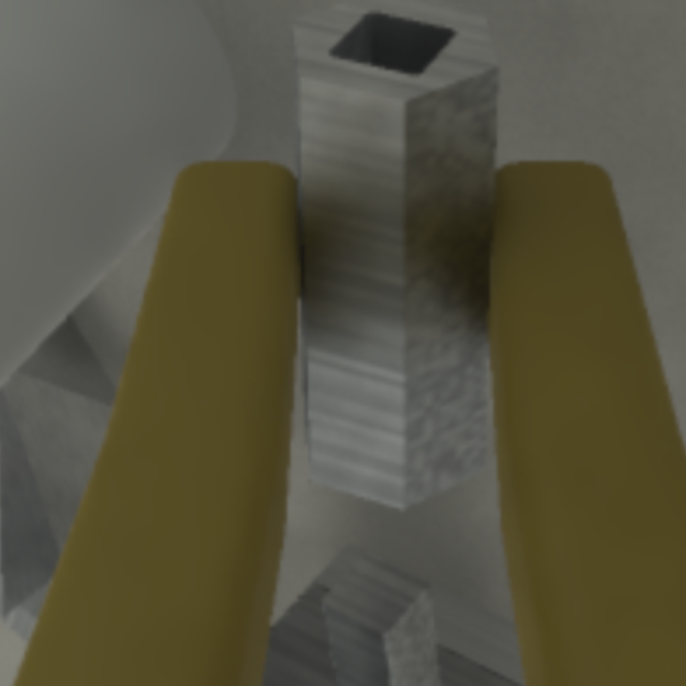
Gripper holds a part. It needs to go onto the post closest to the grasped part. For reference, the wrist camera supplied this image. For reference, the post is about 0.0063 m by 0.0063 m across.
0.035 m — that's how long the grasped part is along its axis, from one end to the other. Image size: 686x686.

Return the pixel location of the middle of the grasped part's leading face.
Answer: [393, 445]
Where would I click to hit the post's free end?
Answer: [376, 591]
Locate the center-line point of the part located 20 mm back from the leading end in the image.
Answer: [393, 230]
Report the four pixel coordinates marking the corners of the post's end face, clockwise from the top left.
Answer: [366, 550], [431, 581], [385, 635], [320, 602]
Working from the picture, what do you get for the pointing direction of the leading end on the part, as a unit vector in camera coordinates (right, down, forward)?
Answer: [0.00, 0.82, 0.58]
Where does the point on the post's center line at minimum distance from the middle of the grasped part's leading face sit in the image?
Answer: [360, 479]
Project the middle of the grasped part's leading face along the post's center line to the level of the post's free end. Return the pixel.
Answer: [406, 557]
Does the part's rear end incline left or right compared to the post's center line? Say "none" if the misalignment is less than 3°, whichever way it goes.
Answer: right
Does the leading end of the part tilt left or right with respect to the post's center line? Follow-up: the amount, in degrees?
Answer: 5.3° left
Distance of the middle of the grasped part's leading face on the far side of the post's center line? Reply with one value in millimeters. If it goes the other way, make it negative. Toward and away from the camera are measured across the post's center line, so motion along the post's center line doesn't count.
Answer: 3.1
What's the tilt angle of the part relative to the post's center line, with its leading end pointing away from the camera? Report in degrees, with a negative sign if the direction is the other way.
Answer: -4.8
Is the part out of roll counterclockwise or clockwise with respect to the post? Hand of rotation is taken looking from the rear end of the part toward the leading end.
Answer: counterclockwise
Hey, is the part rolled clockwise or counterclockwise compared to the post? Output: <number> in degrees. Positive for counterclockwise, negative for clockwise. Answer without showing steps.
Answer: 10.9
